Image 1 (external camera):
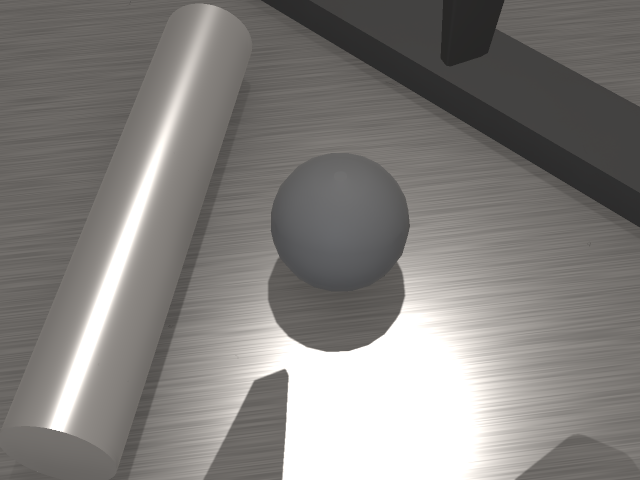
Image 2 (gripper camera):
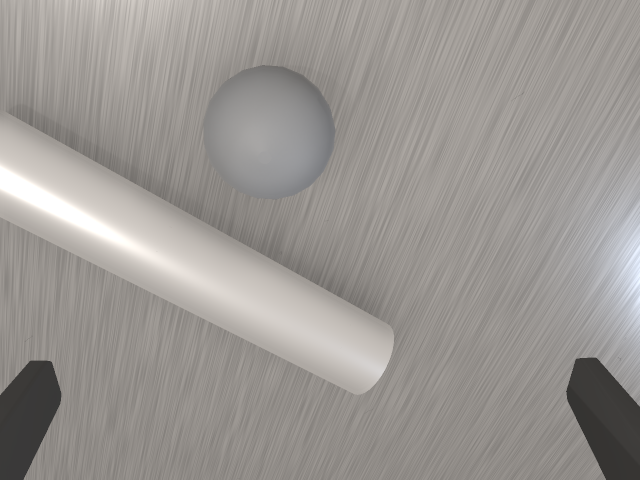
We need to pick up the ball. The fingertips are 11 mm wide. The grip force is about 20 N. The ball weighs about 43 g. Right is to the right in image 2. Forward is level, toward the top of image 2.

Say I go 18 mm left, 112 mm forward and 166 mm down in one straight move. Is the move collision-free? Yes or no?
No
